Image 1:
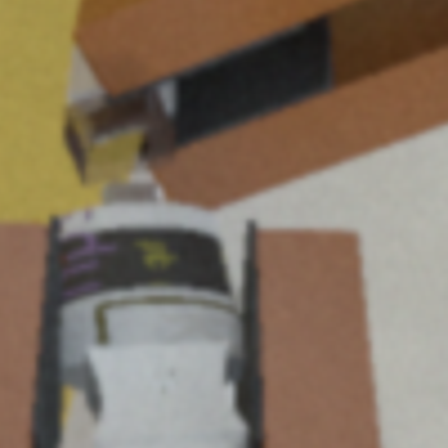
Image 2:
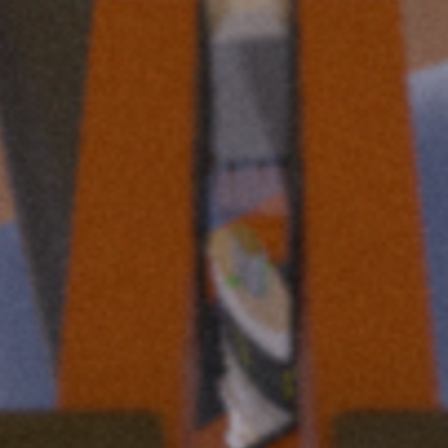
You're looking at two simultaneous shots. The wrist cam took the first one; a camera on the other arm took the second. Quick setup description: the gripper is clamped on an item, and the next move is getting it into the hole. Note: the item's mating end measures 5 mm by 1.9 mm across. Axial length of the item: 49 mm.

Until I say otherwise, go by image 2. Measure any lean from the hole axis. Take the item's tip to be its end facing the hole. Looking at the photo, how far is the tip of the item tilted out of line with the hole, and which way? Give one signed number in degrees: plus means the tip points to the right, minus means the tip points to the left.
-4°
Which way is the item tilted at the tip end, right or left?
Left
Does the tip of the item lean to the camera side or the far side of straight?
It leans to the far side, by 5°.
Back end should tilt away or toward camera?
away
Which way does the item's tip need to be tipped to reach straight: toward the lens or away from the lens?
Toward the lens, by 5°.
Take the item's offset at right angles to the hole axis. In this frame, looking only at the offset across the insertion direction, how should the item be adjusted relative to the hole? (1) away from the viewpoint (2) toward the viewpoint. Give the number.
1
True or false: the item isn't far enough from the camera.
True
